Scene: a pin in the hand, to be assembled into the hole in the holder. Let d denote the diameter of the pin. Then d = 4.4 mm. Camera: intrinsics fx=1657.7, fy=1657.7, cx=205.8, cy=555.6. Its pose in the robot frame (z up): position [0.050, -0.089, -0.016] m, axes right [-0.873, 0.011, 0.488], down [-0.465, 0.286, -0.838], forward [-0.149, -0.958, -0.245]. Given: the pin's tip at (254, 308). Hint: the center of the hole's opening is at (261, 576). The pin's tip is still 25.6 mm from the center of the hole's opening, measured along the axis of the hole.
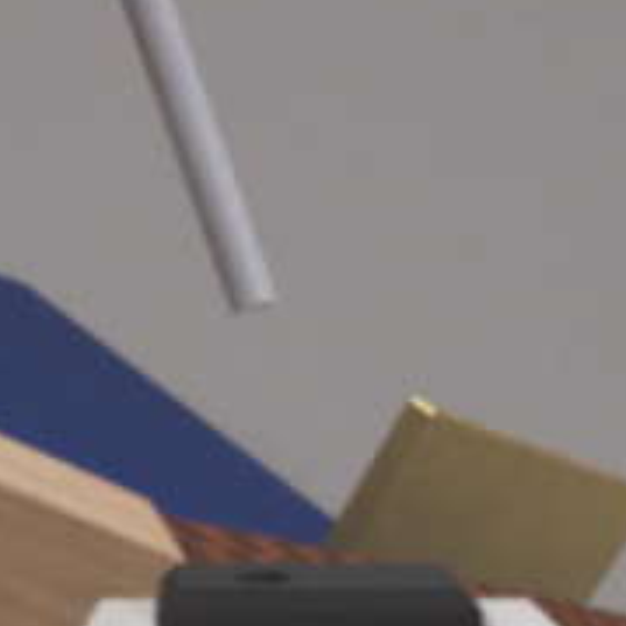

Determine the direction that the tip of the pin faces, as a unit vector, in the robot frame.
[-0.74, 0.24, -0.63]
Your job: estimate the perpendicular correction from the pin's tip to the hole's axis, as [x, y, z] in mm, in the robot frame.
[-0.7, -0.2, 0.4]
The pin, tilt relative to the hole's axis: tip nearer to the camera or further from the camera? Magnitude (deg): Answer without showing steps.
nearer, 7°
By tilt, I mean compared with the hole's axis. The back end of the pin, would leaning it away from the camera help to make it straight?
No
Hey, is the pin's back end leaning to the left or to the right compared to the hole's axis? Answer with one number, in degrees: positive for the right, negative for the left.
-20
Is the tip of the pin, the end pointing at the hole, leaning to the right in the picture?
Yes
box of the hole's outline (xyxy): [234, 571, 288, 582]
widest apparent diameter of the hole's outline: 54 px
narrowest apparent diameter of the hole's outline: 10 px
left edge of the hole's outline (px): (234, 576)
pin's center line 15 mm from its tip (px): (200, 155)
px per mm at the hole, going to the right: 10.4
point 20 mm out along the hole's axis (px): (262, 368)
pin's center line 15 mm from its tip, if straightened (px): (255, 143)
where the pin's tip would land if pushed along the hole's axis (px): (253, 577)
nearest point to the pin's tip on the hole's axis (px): (262, 308)
